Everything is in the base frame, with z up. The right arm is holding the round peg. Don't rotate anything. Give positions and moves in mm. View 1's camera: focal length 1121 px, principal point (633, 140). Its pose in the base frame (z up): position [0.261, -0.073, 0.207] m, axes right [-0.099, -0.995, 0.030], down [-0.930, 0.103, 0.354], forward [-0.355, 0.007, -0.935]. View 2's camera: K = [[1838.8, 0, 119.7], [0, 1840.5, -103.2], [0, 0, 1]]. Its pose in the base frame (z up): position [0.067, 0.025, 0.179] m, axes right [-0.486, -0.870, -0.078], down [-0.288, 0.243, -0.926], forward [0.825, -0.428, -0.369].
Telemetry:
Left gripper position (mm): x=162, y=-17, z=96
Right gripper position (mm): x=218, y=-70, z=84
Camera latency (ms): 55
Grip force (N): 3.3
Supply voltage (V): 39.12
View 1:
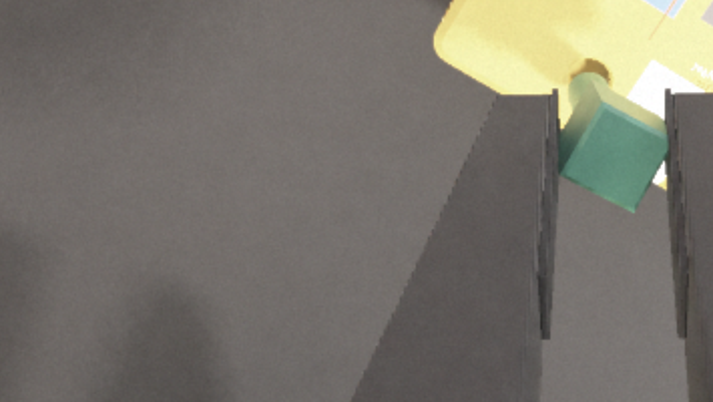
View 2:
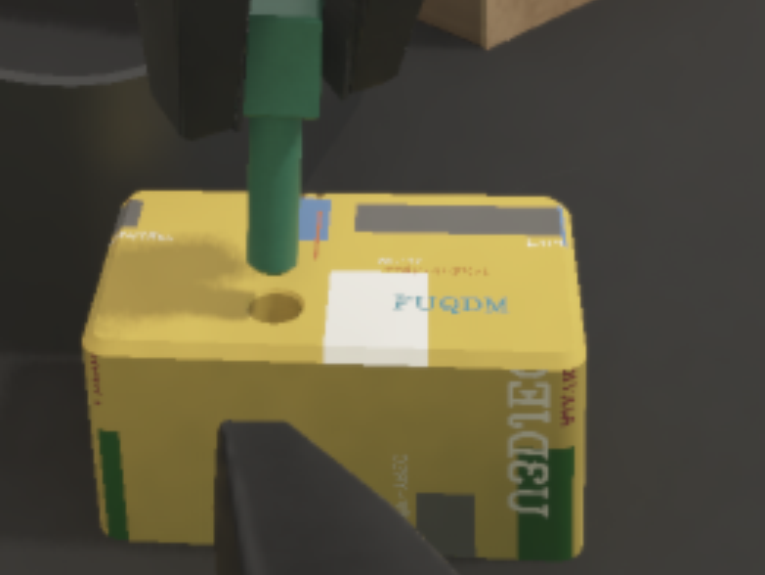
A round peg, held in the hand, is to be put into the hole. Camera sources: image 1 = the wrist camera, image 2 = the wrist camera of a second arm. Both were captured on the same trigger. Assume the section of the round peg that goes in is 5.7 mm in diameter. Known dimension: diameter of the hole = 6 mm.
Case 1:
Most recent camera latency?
55 ms
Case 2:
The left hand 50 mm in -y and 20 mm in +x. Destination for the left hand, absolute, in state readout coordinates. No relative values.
x=182, y=-67, z=96
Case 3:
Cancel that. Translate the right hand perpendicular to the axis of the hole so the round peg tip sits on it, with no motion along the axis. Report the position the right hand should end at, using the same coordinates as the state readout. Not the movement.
x=218, y=-70, z=84
